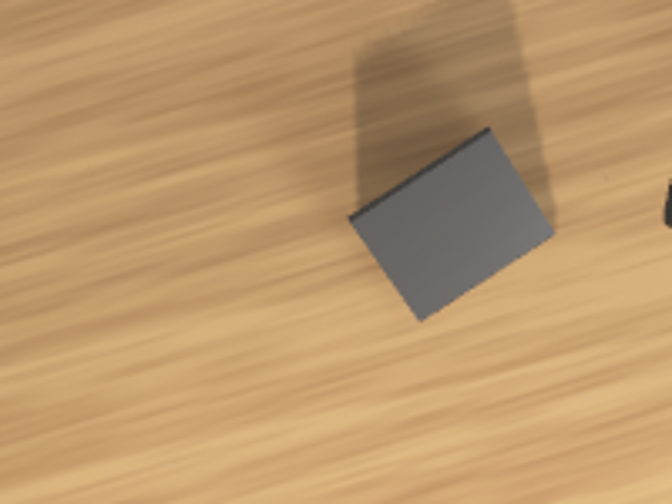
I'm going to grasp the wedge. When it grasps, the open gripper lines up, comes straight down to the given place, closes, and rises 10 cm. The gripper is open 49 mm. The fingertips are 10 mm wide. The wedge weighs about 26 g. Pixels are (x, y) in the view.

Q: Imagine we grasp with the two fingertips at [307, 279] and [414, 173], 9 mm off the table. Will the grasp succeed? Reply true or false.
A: false
